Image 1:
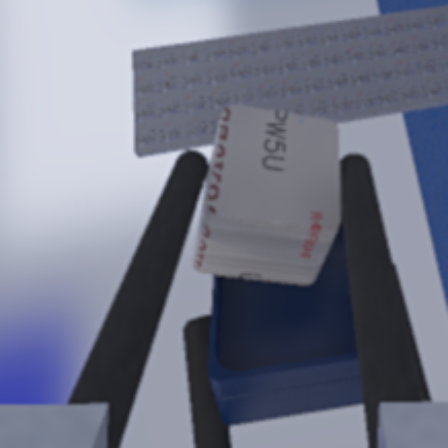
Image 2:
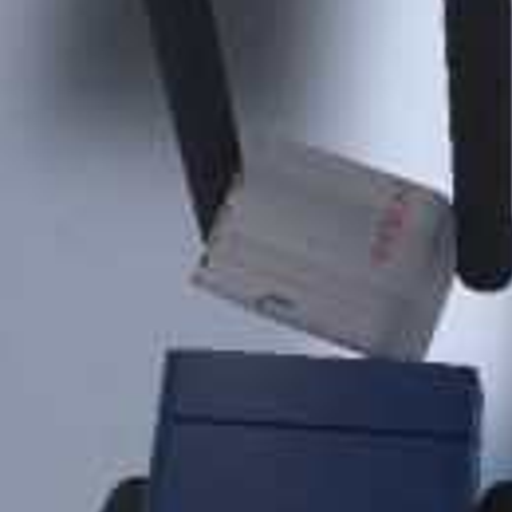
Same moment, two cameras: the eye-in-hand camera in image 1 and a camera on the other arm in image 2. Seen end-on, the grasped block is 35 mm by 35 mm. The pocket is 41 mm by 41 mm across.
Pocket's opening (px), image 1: (290, 282)
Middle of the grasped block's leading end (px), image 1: (259, 219)
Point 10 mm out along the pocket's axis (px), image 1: (287, 261)
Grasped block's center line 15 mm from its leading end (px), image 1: (270, 188)
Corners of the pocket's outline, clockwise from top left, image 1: (220, 224), (352, 206), (373, 350), (213, 375)
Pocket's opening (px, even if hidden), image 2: (338, 373)
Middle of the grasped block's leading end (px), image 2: (309, 331)
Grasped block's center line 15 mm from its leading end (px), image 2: (343, 247)
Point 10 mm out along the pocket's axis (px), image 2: (344, 307)
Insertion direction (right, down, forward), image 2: [-0.06, 0.92, -0.39]
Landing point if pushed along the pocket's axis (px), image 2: (304, 381)
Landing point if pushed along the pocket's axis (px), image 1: (262, 235)

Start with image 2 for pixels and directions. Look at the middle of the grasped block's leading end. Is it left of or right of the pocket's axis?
Left

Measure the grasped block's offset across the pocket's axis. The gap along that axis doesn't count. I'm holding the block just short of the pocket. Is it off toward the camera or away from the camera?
It's off away from the camera.

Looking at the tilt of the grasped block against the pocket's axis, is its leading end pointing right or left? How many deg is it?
17 degrees left

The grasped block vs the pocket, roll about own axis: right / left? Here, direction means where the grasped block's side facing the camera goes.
Left

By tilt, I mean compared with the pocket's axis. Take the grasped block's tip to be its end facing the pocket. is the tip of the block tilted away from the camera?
yes

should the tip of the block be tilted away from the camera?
no

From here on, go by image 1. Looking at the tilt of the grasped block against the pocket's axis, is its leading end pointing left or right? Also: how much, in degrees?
17 degrees left

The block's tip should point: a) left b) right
b

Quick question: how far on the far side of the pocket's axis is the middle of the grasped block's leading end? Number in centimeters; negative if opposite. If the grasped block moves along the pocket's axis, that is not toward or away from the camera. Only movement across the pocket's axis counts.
1.60
